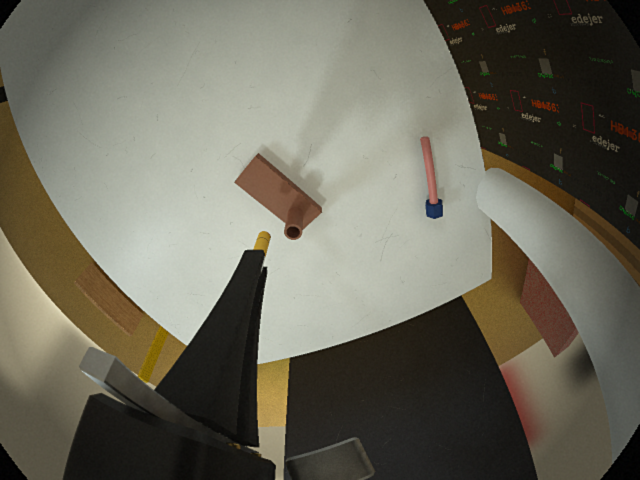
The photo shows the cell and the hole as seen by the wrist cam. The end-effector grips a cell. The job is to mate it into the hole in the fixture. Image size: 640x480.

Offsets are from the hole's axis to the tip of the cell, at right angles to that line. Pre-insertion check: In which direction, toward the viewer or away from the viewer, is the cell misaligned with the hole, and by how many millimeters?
Away from the viewer, 7.2 mm
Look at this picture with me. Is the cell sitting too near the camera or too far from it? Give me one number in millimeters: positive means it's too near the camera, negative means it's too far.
-7.2 mm
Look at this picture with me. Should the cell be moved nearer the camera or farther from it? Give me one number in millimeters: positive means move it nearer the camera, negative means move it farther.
+7.2 mm
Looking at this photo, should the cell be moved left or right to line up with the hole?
It should be moved right.
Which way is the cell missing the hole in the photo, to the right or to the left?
It's missing it to the left.
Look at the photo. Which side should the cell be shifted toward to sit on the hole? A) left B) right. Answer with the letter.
B
